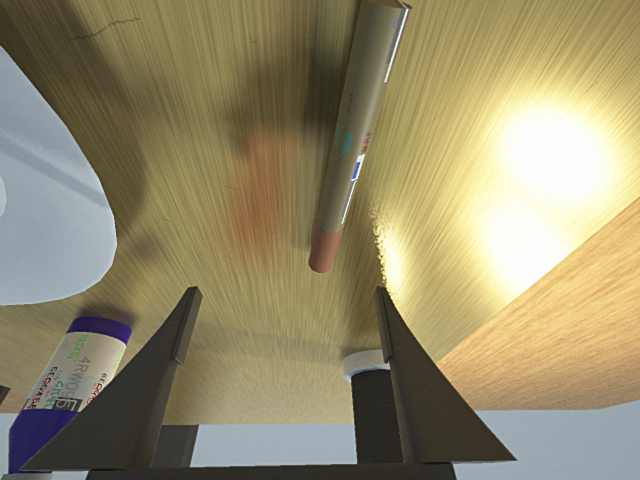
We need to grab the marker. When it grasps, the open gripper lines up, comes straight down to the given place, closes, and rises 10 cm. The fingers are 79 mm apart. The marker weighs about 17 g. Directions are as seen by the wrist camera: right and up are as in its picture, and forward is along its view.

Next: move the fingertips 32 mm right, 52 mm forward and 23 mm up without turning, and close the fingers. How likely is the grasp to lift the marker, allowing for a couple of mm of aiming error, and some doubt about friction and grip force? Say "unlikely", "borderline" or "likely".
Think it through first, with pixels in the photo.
Open fingertips: [285, 240] and [408, 240]
Their height above the table: 5 mm
Way in: clear.
The fingers overlap it by 11 mm from their tips.
Width at the pads: 15 mm
Once gripped, the pads press on it head-on.
Weight: about 17 g
Center of mass: [340, 182], 49 mm horizontally from the middle of where it's gripped
The pads can hold that.
Answer: likely

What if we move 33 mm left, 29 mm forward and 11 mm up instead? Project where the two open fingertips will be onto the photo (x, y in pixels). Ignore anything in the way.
[163, 260] and [306, 261]

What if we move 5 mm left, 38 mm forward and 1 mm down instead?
[220, 280] and [354, 280]

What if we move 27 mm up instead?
[200, 230] and [374, 231]

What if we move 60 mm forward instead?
[239, 274] and [357, 275]
